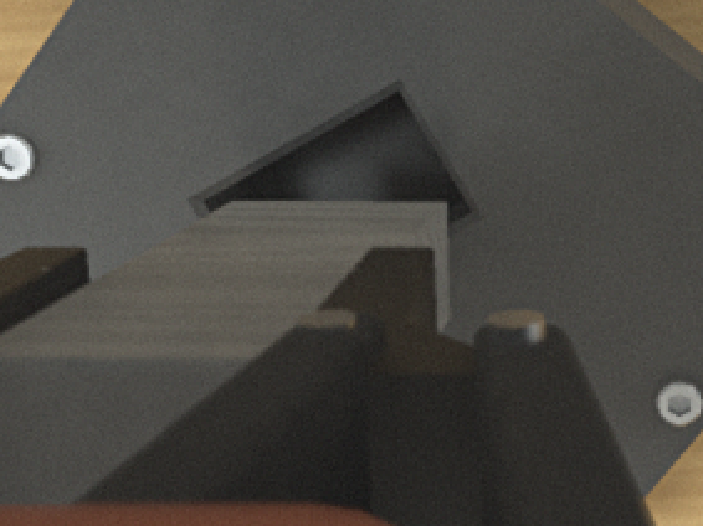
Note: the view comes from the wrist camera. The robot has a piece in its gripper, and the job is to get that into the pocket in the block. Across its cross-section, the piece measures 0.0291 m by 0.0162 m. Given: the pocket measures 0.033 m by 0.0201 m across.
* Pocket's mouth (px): (335, 208)
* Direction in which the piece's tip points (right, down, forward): [0.01, -0.20, 0.98]
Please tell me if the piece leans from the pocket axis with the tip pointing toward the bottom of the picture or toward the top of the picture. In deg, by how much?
Down, 1 degree
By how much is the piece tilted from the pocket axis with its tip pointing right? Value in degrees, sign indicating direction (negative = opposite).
1
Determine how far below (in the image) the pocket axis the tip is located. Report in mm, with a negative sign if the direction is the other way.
5
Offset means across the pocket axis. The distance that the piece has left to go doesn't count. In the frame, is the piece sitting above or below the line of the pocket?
Below
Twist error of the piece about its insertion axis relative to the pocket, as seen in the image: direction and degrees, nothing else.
clockwise 29°
